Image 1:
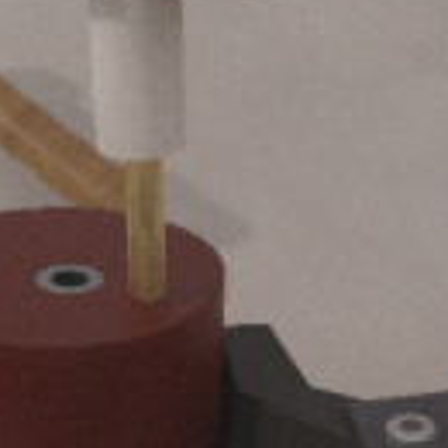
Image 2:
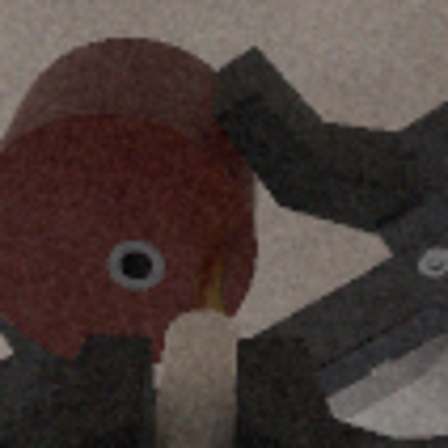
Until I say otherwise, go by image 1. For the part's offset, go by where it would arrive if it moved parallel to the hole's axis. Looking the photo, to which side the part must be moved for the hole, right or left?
Left
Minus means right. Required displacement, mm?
8.8 mm
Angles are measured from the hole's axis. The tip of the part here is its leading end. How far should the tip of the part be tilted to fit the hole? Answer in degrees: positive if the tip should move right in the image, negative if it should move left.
-3°
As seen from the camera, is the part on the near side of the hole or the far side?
near
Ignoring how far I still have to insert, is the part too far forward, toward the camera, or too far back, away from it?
It's too far forward.
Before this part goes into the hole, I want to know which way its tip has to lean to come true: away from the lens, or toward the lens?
Toward the lens
